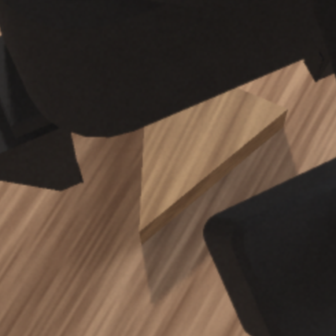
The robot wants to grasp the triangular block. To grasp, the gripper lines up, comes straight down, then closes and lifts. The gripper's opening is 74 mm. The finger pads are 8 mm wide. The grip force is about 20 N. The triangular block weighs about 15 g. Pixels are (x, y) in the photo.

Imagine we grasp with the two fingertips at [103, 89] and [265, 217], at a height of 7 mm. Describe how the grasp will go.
It's held firmly, and lifts cleanly.
